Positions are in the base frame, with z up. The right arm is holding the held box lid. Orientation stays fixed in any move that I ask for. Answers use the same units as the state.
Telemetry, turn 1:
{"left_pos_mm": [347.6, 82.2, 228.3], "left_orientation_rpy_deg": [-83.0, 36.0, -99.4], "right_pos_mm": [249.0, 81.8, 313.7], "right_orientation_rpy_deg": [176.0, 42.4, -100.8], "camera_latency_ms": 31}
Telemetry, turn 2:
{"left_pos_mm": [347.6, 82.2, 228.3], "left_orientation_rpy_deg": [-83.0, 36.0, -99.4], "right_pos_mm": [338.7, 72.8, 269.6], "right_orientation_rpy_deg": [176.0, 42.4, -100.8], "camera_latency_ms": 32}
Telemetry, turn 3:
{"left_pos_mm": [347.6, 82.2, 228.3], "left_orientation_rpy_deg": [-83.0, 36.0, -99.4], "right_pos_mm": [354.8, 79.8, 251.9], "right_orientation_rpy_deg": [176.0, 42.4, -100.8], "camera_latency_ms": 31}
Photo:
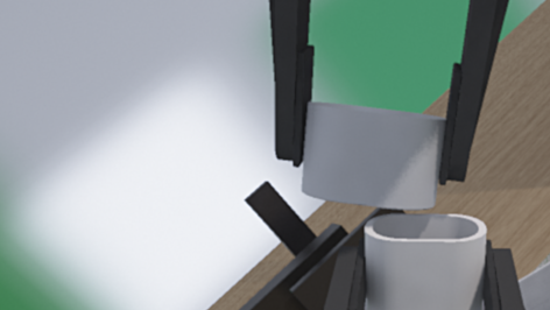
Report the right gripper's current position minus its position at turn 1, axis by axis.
[105.8, -2.0, -61.8]
